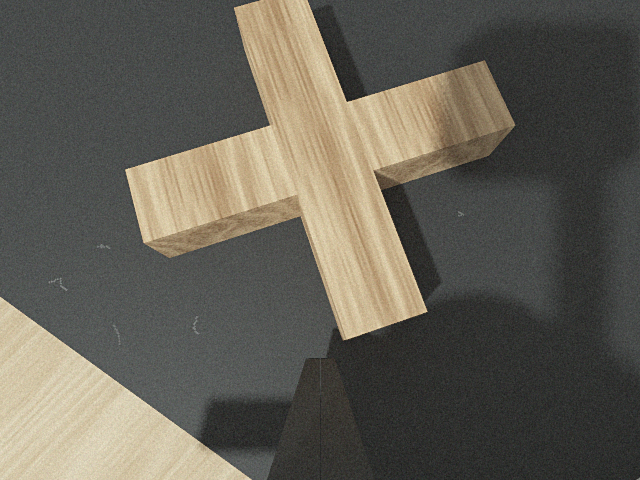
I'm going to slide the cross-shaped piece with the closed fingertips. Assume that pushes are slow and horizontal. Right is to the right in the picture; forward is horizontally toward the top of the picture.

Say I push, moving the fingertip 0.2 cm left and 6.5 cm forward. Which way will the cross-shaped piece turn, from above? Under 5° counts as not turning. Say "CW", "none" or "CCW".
none
